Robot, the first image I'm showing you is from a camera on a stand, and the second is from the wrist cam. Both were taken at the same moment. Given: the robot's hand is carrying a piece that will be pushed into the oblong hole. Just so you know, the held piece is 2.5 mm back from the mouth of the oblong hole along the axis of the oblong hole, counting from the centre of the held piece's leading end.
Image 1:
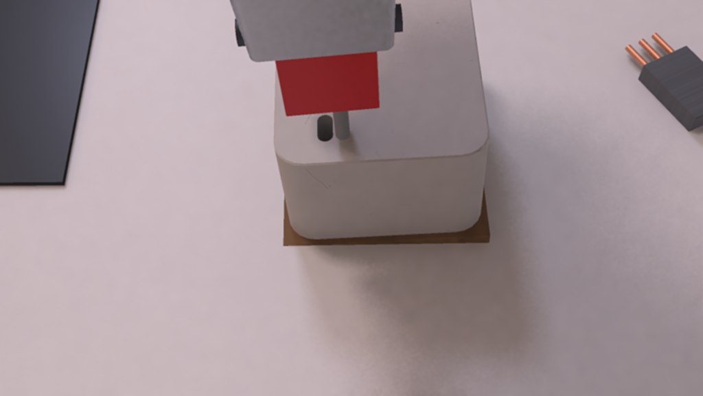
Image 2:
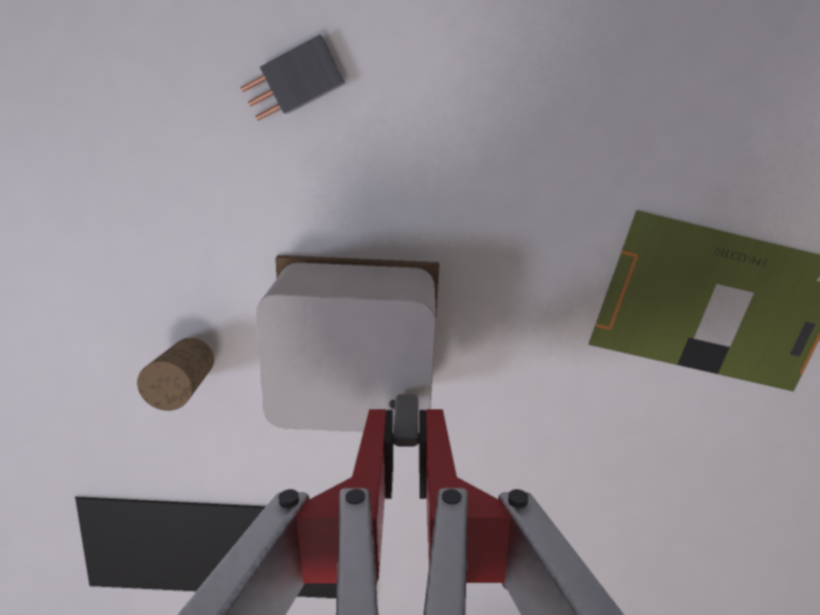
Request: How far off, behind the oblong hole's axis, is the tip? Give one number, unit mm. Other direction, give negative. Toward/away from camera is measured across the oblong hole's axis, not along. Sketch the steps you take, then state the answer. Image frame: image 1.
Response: Image 1: tip at [342, 127], oblong hole at [325, 128]
Image 2: tip at [406, 398], oblong hole at [400, 404]
Let g be the gap along the axis, d the offset away from image 1's camera, and s the offset to the right in image 1
s ≈ 4.0 mm
In image 1 it looks -0.4 mm out along the axis: 0.62 g + 0.78 d - 0.01 s = -0.4
In image 2 it looks 2.0 mm across the axis (right is positive): -0.99 d - 0.11 s = 2.0
Solving: g = 2.5 mm, d = -2.5 mm
=> -2.5
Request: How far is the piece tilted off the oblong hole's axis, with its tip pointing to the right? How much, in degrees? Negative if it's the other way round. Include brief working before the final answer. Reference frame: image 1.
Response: Tip at [342, 127]
10 mm back along its center line: [339, 100]
If it were straight, that would be at [339, 99]
The difference has a component of 0.0 px to the left
At about 4.48 px/mm, that's 0.0 / 4.48 = 0.0 mm
Its back end leans asin(0.0 / 10) = 0° that way
=> 0
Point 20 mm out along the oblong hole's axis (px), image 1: [317, 71]
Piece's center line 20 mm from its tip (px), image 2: [406, 433]
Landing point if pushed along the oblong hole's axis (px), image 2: [407, 394]
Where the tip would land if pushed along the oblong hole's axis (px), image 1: [342, 134]
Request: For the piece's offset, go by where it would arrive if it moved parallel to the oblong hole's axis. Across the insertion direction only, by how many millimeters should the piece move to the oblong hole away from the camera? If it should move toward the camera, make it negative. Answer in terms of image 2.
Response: +4.2 mm
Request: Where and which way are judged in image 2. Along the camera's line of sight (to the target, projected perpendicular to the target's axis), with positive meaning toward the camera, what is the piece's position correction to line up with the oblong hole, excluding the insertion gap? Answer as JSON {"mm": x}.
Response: {"mm": -4.2}
